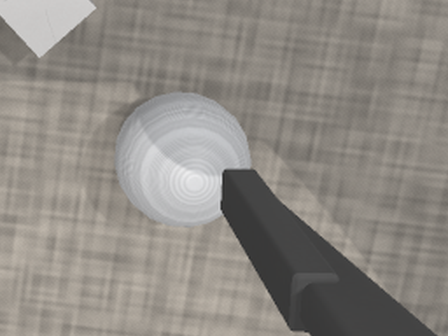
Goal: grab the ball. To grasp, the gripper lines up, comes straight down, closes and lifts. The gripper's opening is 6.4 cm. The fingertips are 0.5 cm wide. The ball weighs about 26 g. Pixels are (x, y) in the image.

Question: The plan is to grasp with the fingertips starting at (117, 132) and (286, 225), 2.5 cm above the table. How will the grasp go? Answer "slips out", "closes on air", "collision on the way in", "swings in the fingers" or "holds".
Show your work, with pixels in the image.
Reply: Way in: clear.
The fingers overlap it by 1.8 cm from their tips.
Width at the pads: 4.2 cm
Once gripped, the pads press on it about 10° from head-on.
Weight: about 26 g
Center of mass: (181, 158), 0.2 cm horizontally from the middle of where it's gripped
The pads can hold that.
Answer: holds
